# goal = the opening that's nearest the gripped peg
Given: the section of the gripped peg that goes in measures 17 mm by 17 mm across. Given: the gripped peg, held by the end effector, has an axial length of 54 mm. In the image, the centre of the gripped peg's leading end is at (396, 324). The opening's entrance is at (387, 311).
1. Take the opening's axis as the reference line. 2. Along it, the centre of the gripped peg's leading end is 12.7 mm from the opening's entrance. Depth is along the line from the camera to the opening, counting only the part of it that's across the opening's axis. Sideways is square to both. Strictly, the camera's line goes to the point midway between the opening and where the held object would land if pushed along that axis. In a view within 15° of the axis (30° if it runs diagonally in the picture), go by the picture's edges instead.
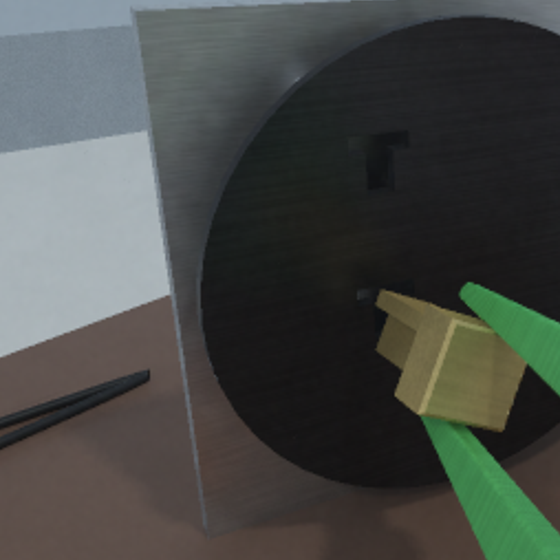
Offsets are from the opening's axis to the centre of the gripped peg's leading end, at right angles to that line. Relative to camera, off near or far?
Near
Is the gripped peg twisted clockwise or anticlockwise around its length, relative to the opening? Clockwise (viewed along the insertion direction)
Clockwise
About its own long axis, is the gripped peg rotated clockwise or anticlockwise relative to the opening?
Clockwise
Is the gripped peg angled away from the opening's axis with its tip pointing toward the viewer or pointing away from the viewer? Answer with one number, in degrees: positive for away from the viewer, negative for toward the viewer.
+9
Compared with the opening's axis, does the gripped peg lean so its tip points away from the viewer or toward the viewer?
Away
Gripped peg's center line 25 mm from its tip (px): (431, 346)
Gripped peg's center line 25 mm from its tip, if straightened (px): (433, 362)
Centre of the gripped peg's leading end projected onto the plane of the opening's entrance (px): (379, 306)
